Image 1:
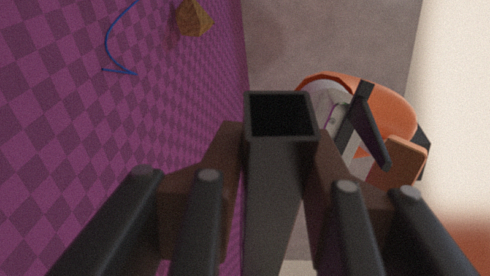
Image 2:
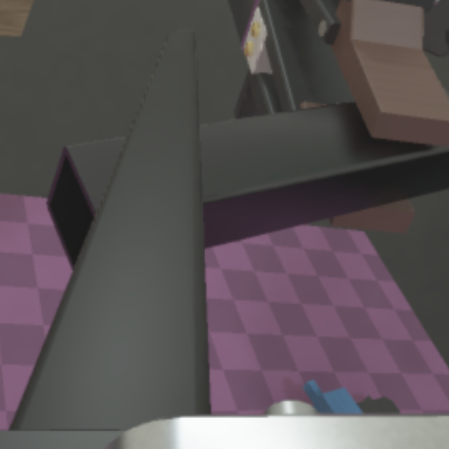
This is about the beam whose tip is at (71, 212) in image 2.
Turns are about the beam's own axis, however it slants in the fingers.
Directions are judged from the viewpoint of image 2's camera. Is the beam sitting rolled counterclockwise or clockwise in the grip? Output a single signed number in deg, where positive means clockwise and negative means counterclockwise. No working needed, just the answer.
7.9

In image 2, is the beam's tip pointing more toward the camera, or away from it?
Toward

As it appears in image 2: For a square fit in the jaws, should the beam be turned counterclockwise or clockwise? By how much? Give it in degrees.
Counterclockwise, 7.9°

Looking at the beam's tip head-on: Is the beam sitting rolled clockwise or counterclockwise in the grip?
Clockwise

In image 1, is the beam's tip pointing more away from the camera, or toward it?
Away

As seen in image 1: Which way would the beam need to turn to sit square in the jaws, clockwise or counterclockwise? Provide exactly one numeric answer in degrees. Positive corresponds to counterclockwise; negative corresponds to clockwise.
-7.9
